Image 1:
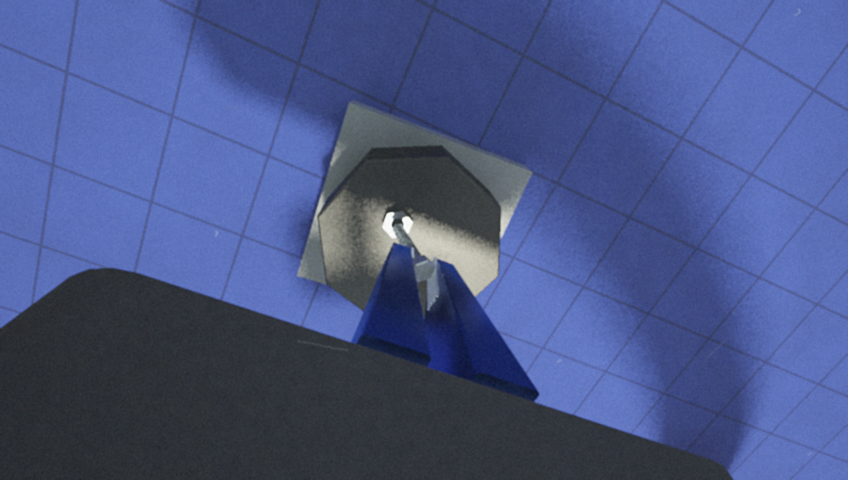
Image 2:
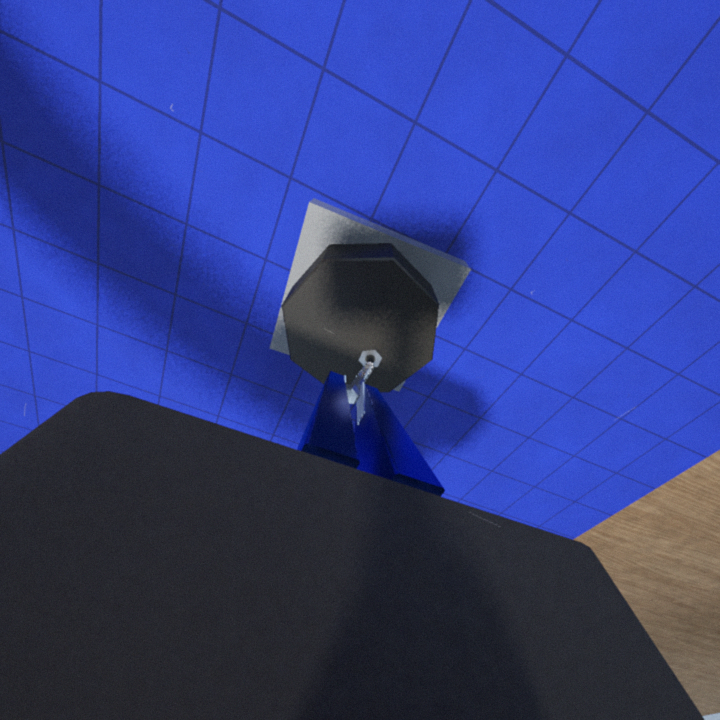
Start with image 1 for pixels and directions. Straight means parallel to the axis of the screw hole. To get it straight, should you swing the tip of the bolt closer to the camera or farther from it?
farther
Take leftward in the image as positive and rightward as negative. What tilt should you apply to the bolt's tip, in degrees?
-17°
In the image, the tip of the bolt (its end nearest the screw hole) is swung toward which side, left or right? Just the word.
left
